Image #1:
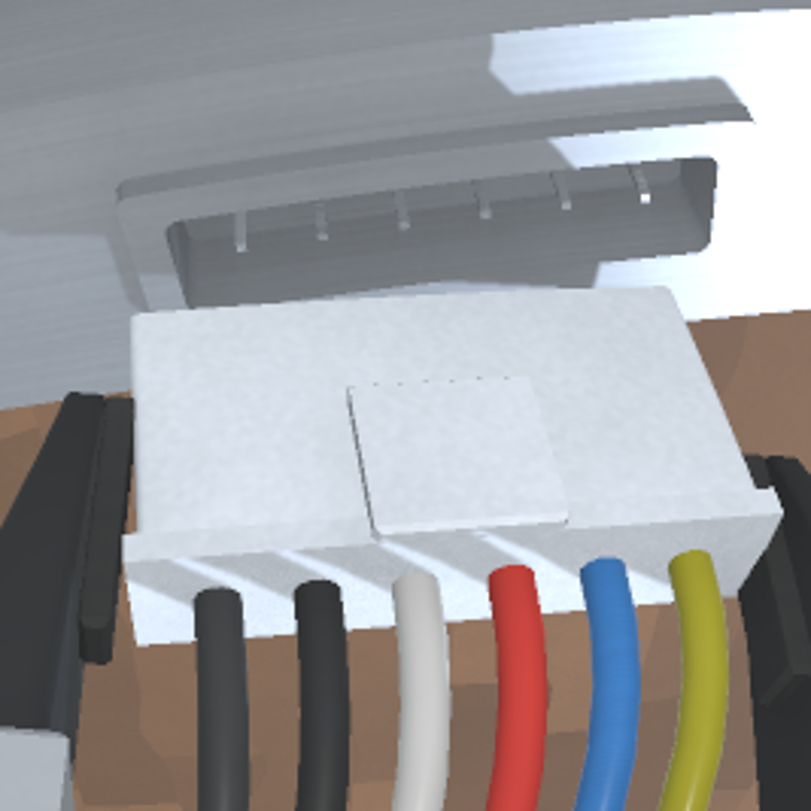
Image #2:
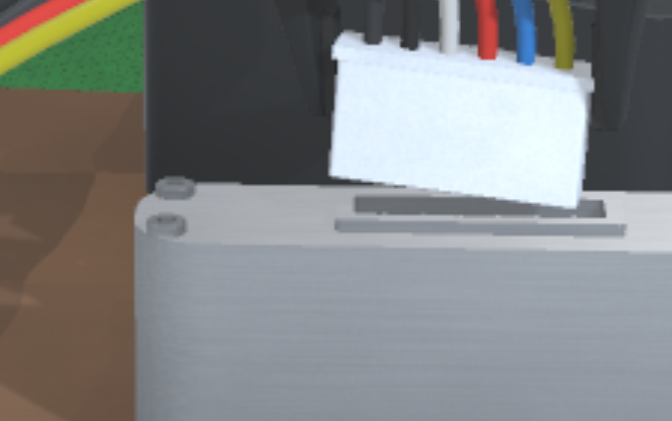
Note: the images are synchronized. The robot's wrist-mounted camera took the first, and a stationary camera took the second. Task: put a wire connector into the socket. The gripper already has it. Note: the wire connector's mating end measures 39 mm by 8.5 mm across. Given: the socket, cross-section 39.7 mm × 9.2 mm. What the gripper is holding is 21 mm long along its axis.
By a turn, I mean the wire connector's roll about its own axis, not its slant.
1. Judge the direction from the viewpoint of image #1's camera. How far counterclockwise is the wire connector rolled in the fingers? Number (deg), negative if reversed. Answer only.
+6

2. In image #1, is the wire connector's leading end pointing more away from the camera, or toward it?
away

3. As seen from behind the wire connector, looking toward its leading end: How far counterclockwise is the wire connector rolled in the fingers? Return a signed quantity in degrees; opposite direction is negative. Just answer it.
+6
